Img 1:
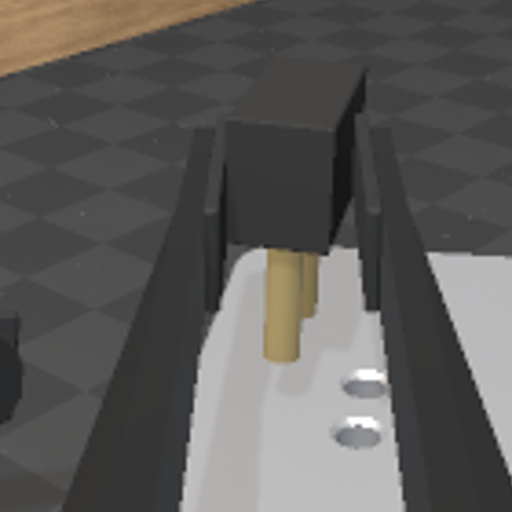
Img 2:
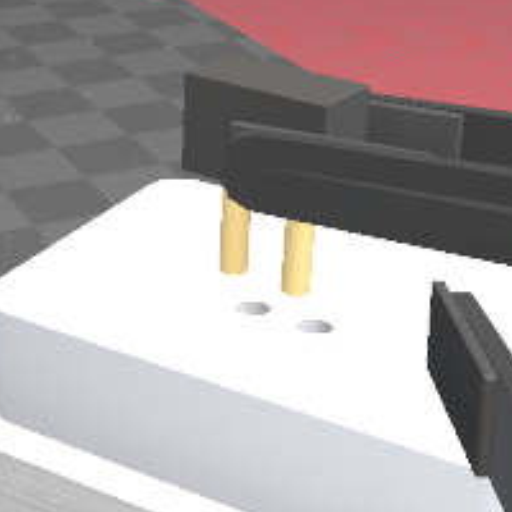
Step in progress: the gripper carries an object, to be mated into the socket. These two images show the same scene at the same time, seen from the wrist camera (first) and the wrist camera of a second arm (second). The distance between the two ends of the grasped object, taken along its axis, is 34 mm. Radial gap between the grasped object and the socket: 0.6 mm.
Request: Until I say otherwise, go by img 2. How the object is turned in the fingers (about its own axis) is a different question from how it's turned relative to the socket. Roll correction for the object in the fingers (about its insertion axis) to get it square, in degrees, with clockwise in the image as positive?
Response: -11.5°

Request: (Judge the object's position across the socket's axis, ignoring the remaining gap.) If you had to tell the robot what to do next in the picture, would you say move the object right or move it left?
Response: I'd say move it right.

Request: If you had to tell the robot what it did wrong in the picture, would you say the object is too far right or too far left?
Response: I'd say it's too far left.

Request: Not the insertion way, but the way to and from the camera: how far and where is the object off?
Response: 9.0 mm too close to the camera

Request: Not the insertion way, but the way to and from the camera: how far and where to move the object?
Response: 9.0 mm farther from the camera

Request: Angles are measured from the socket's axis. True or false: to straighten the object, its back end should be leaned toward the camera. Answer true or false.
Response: true

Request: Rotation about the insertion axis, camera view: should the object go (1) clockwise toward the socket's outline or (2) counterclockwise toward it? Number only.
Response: 2

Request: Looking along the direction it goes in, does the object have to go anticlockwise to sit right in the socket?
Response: Yes

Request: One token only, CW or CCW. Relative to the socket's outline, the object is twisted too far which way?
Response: CW
